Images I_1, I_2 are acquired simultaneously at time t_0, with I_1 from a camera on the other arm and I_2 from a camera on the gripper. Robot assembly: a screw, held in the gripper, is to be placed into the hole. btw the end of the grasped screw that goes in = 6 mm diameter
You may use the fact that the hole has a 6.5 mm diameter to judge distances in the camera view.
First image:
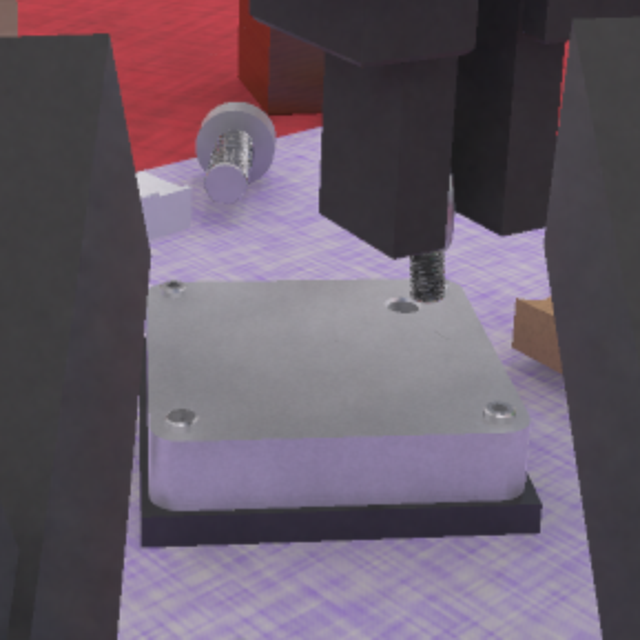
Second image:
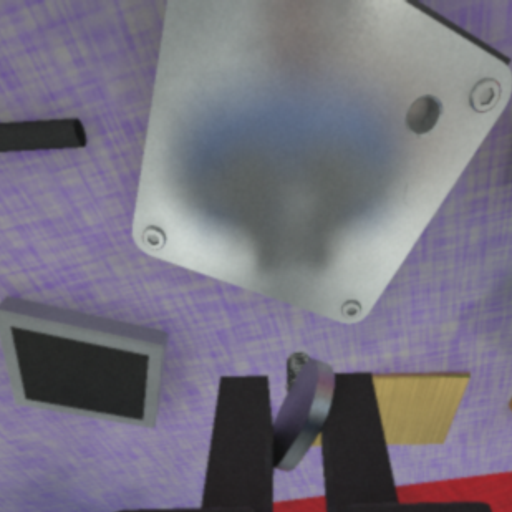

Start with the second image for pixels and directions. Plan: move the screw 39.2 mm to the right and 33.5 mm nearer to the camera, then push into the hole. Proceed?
No. Tilt the screw's rear end 4° further from the camera, pivoting on its leading end. Then make that move, and slide it straight in.
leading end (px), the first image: [427, 297]
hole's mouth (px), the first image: [403, 305]
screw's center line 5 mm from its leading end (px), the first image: [427, 268]
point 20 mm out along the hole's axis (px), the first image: [408, 213]
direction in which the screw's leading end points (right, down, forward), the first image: [0.02, 0.97, 0.25]
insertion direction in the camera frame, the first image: [-0.04, 0.96, 0.29]
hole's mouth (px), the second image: [424, 117]
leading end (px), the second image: [299, 360]
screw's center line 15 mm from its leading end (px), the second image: [299, 403]
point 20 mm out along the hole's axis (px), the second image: [450, 147]
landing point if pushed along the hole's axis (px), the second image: [296, 302]
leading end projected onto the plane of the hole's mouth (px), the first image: [418, 431]
